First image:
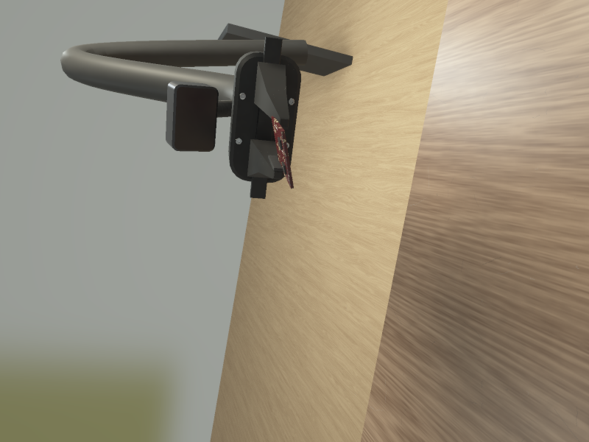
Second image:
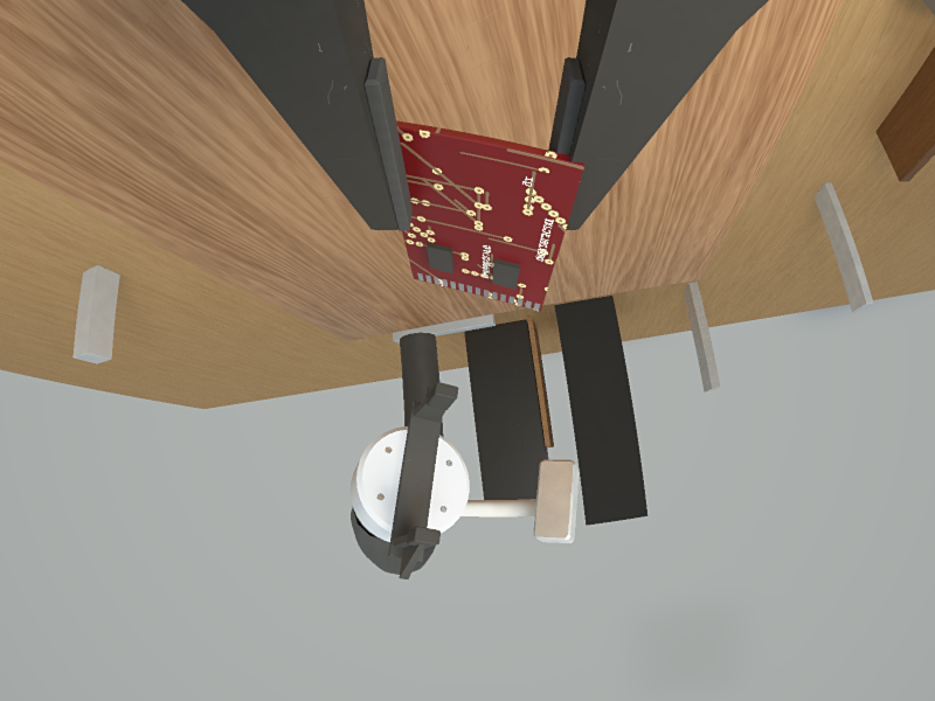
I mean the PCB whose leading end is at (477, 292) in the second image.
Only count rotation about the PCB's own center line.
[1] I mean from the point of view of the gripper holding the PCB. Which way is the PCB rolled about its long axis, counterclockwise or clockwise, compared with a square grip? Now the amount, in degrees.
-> 16.0 degrees clockwise
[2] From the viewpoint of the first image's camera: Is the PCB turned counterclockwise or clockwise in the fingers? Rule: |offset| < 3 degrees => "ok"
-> counterclockwise
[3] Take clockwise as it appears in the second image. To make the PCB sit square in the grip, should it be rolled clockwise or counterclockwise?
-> counterclockwise
